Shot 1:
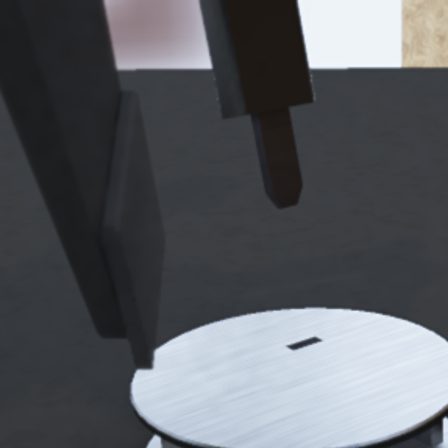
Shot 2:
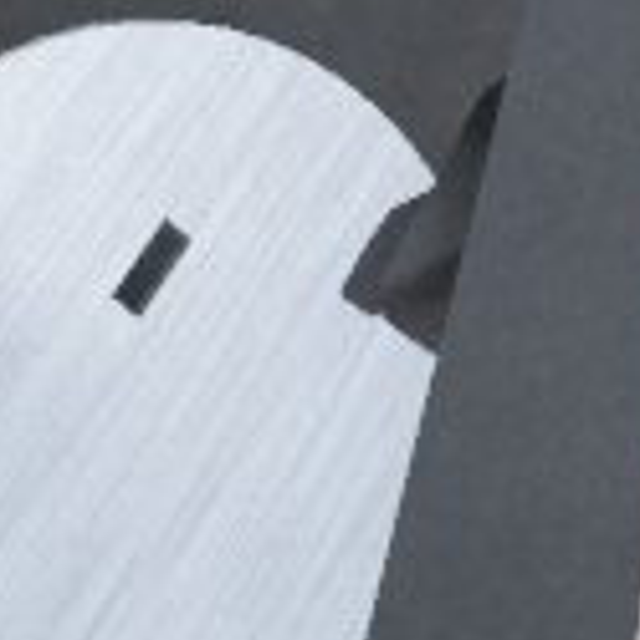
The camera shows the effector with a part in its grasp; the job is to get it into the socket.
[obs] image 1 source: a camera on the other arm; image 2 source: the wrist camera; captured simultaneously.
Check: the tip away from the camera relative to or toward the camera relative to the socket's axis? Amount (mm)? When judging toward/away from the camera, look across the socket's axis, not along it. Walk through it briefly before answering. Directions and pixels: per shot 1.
Shot 1: tip at x=287, y=206, socket at x=304, y=343
Shot 2: tip at x=360, y=272, socket at x=152, y=267
Let g be the gap along the axis, d the offset away from shot 1's camera, and s the offset to the right in shot 1
s ≈ -1.7 mm
In shot 1 it looks 24.8 mm out along the axis: 0.92 g + 0.4 d = 24.8
In shot 2 it looks 2.9 mm across the axis (down is positive): -0.98 d - 0.17 s = 2.9
Solving: g = 28.1 mm, d = -2.7 mm
Answer: Toward, 2.7 mm

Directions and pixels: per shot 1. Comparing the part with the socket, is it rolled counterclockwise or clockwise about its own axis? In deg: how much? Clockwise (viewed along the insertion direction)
Counterclockwise, 3°

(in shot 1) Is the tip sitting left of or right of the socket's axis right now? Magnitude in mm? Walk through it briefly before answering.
Tip at x=287, y=206, socket at x=304, y=343
Gap along the axis ≈ 28.2 mm
Pushed straight in, it lands at x=296, y=349
Its miss has a component of 8.6 px left
Scale that way ≈ 5.12 px/mm
Offset = 8.6 / 5.12 = 1.7 mm
Answer: Left, 1.7 mm

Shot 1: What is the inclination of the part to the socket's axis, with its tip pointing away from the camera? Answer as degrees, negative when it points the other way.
-9
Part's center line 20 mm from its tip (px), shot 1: x=266, y=93
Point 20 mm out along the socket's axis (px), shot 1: x=298, y=245
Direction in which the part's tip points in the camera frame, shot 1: [0.18, 0.94, 0.28]
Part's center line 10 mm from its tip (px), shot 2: x=426, y=240
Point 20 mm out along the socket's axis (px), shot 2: x=300, y=239
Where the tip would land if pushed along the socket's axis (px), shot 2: x=142, y=309
